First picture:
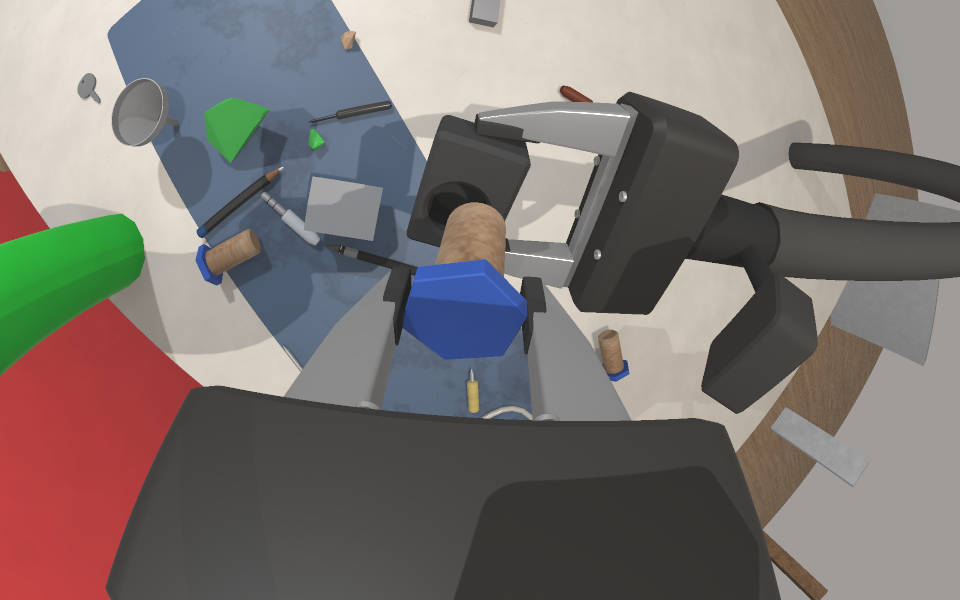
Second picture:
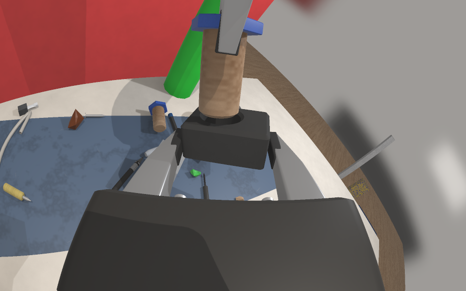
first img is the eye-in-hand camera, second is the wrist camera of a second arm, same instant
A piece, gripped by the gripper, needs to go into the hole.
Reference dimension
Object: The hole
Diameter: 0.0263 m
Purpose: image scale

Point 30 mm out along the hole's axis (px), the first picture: (451, 254)
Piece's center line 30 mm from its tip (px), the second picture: (222, 64)
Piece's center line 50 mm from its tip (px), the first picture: (463, 307)
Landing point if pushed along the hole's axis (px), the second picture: (218, 120)

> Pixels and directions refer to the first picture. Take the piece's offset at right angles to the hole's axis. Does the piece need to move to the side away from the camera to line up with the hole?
No

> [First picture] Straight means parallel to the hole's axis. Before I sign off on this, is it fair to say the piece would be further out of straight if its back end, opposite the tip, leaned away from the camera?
No

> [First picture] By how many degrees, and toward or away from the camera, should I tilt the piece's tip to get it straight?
2 degrees, toward the camera.
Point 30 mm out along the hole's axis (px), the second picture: (224, 71)
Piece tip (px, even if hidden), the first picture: (476, 226)
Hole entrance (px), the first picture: (457, 212)
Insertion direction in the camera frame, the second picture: [-0.07, 0.84, 0.54]
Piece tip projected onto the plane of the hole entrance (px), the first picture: (476, 219)
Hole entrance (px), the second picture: (221, 114)
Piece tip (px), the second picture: (218, 112)
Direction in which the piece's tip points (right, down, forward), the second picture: [-0.10, 0.87, 0.49]

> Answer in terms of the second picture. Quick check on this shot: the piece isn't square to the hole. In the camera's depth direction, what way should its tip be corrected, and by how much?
Away from the camera, 3°

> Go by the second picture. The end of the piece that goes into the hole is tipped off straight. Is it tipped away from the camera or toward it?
toward
